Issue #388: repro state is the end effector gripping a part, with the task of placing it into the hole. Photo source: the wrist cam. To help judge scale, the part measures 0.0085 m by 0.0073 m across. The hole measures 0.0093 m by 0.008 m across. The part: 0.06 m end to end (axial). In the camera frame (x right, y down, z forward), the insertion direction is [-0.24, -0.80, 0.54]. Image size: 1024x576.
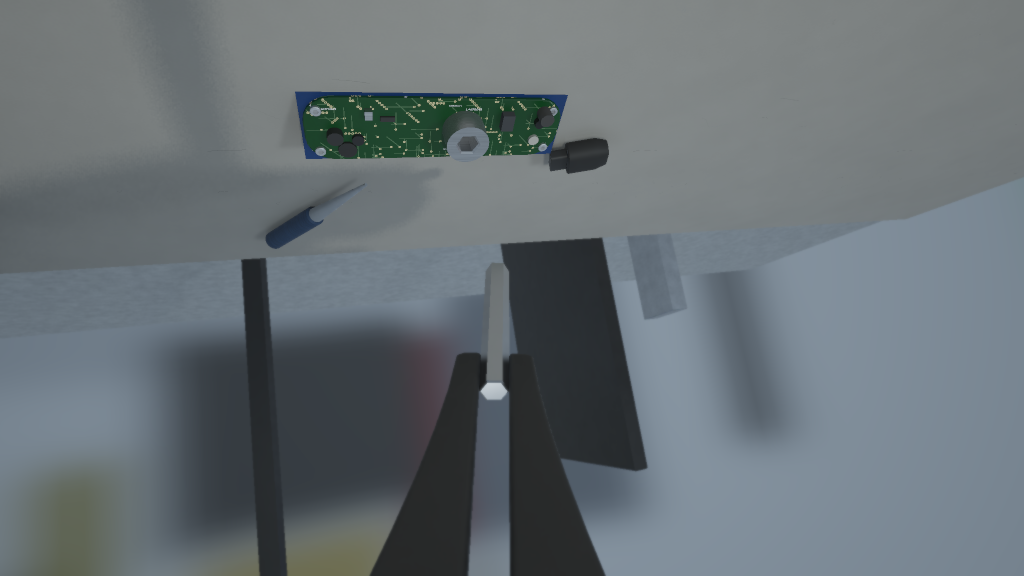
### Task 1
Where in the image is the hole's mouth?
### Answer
[468, 145]

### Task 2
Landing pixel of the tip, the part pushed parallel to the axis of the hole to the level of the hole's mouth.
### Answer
[461, 148]

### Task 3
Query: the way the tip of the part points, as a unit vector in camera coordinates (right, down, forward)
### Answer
[-0.01, -0.57, 0.82]

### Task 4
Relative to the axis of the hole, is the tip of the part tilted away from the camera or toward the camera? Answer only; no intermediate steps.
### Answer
away

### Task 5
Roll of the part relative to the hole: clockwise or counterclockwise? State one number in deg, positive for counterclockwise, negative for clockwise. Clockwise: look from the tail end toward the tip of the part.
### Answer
6

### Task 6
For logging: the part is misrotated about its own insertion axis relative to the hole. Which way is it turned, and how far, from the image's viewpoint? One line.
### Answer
counterclockwise 6 degrees

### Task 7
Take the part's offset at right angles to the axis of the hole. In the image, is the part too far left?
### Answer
Yes

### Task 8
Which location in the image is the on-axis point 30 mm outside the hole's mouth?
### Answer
[483, 194]

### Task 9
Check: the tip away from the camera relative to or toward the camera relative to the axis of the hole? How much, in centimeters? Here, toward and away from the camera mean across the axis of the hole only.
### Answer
away, 0.06 cm

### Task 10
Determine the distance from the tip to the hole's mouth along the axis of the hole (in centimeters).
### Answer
6.74 cm

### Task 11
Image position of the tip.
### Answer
[497, 270]

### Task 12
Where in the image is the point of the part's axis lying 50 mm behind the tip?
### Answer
[494, 365]

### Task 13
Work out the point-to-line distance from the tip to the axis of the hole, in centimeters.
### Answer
0.31 cm
